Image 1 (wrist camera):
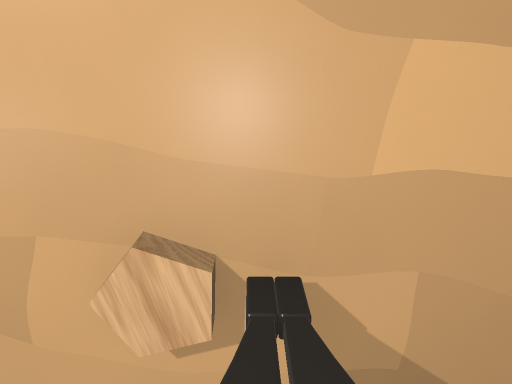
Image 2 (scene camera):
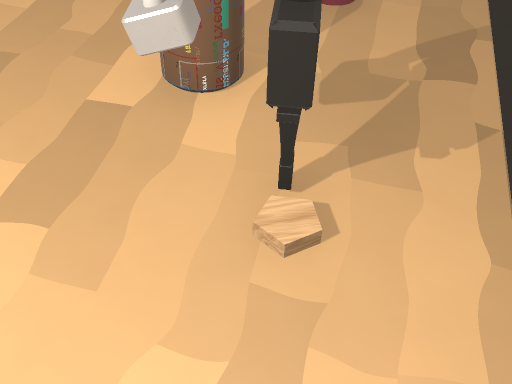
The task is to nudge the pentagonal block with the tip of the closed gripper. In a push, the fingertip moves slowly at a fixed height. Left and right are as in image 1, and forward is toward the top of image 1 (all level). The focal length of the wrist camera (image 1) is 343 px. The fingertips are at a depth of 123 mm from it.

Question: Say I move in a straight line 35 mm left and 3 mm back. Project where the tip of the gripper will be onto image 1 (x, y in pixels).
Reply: (177, 296)

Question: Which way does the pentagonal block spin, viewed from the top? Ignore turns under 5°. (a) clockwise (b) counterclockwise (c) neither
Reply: c
